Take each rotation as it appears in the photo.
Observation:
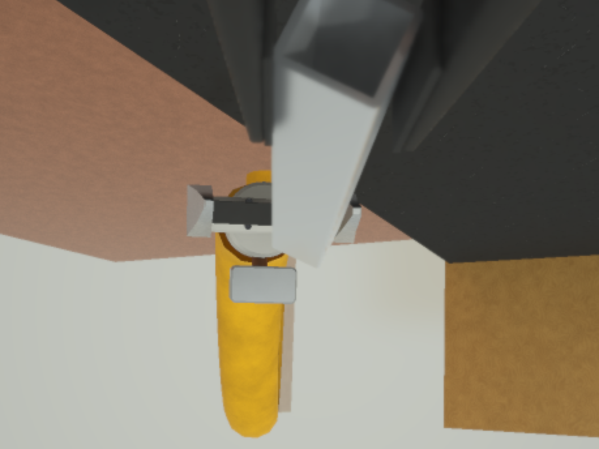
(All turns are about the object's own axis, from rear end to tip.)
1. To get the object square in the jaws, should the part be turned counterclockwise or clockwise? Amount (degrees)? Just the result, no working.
Counterclockwise, 23 degrees
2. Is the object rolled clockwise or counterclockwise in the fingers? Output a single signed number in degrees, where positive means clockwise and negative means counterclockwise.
23
